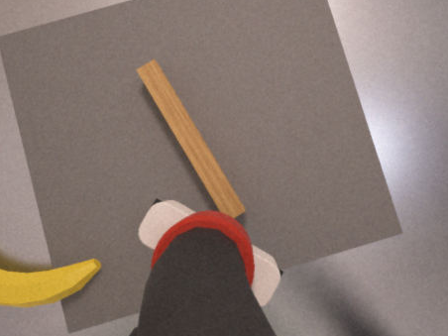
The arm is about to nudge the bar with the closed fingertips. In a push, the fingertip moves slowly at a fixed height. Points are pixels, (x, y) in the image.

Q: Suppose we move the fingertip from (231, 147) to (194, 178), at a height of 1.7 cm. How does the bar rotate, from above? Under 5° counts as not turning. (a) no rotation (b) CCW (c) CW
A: c
